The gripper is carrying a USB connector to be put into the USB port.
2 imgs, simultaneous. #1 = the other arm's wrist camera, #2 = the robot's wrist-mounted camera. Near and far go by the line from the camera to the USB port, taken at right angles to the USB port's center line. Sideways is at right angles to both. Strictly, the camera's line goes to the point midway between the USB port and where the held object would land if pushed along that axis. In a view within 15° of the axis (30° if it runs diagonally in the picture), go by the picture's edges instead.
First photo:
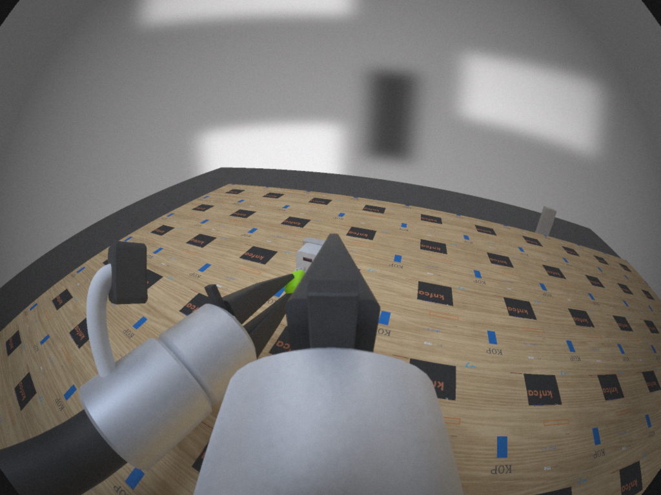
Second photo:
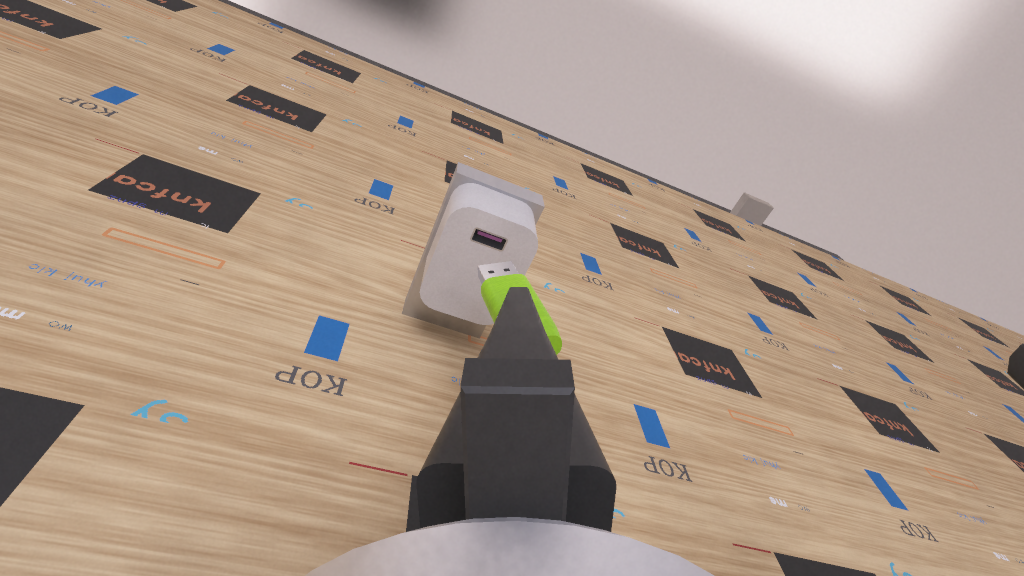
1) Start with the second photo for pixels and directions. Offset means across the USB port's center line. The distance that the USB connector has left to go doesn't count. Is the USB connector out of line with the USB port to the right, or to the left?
right
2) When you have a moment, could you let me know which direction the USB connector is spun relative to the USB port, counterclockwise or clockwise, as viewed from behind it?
Counterclockwise
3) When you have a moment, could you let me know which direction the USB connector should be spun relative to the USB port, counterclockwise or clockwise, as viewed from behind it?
Clockwise
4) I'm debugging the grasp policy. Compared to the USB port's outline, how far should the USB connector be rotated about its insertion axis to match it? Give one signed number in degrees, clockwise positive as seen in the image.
23°
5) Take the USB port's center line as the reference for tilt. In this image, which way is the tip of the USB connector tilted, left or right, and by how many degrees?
Left, 14 degrees
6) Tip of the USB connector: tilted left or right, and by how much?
Left by 14°
